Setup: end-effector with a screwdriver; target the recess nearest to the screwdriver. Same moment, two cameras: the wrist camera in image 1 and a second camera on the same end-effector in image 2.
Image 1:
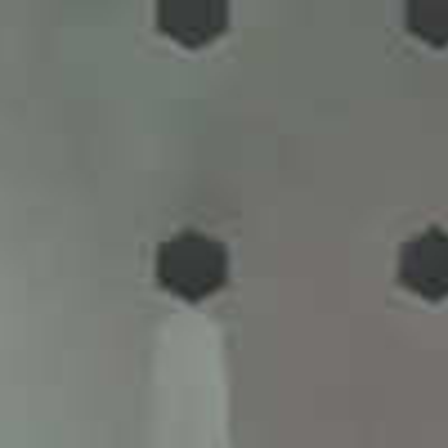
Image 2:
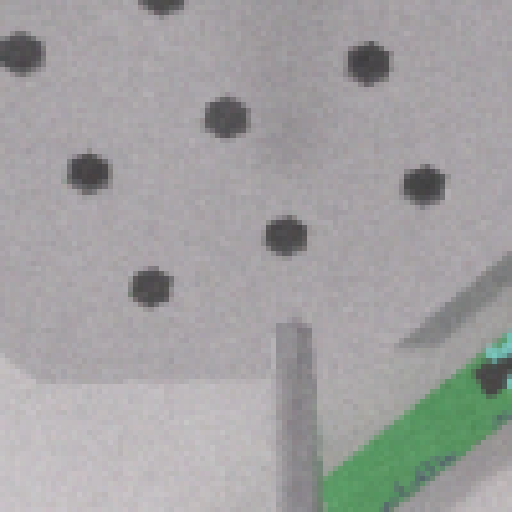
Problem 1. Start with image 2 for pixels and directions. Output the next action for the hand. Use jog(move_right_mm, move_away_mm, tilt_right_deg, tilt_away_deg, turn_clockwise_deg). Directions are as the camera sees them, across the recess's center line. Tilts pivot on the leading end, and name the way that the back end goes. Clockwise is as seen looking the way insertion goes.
jog(-0.2, 0.0, 0, 0, 0)
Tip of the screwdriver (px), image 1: [189, 343]
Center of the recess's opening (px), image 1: [191, 268]
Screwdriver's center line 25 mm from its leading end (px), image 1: [189, 435]
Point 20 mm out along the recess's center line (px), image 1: [191, 328]
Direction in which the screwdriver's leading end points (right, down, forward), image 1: [0.01, -0.39, 0.92]
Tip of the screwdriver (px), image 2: [292, 334]
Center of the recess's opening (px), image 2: [286, 237]
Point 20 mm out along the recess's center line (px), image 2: [289, 319]
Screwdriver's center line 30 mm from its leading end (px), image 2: [298, 483]
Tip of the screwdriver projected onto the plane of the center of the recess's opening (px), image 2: [288, 237]
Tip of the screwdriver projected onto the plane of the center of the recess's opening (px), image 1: [190, 271]

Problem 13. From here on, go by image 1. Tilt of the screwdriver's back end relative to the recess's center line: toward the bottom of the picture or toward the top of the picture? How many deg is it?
0 degrees
